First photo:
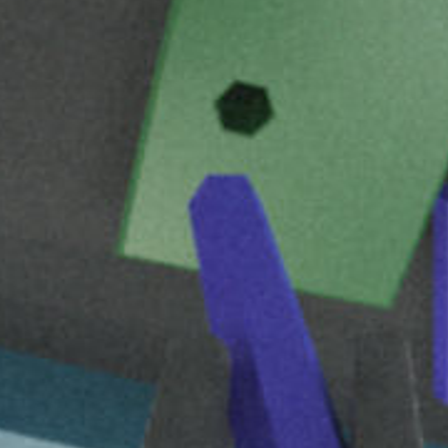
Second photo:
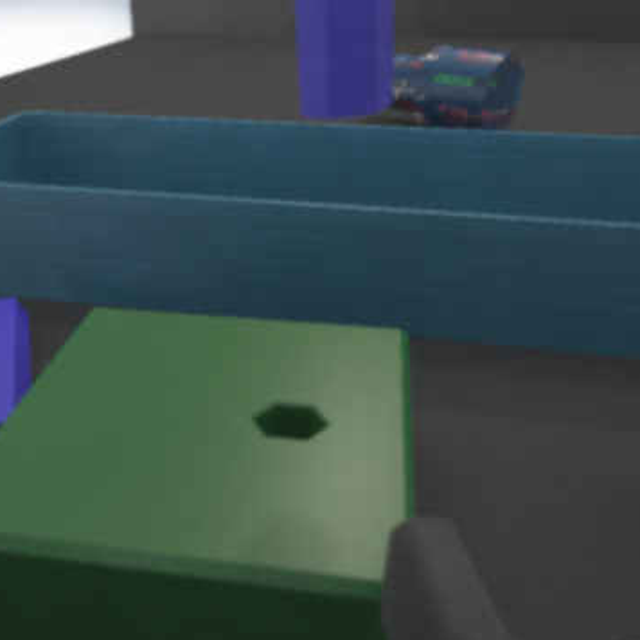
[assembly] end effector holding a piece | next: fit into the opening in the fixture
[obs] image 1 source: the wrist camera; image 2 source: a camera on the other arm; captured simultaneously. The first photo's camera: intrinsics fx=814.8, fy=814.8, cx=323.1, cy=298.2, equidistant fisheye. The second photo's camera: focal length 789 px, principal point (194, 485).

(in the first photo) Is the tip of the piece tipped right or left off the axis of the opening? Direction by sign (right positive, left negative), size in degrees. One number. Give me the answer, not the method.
-7
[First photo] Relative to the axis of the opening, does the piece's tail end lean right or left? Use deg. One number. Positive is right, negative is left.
7
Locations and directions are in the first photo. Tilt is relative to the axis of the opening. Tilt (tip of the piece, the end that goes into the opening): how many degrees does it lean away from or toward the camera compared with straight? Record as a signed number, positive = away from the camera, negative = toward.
-2°
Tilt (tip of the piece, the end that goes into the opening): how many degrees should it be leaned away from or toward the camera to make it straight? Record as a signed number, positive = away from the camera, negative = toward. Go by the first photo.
2°
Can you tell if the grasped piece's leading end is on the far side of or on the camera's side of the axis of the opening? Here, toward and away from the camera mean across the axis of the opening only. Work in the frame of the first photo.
camera's side
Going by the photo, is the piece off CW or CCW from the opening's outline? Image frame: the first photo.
It's off 11° CCW.
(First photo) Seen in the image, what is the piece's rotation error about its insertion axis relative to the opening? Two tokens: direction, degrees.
anticlockwise 11
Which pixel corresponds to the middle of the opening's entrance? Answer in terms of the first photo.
(244, 109)
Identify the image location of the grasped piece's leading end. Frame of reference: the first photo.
(224, 203)
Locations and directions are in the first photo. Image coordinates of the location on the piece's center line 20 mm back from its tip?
(245, 277)
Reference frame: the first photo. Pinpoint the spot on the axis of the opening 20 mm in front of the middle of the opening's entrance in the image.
(247, 149)
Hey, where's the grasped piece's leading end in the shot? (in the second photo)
(346, 109)
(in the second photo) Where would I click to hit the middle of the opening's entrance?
(290, 420)
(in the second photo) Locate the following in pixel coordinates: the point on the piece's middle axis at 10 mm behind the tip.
(345, 13)
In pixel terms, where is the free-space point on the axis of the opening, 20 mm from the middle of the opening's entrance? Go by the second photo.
(298, 296)
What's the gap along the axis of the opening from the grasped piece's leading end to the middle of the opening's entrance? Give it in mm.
44 mm
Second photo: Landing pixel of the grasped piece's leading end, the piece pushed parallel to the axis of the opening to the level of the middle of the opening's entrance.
(317, 424)
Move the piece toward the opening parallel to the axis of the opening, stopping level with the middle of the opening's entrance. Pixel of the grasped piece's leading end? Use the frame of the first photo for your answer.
(223, 101)
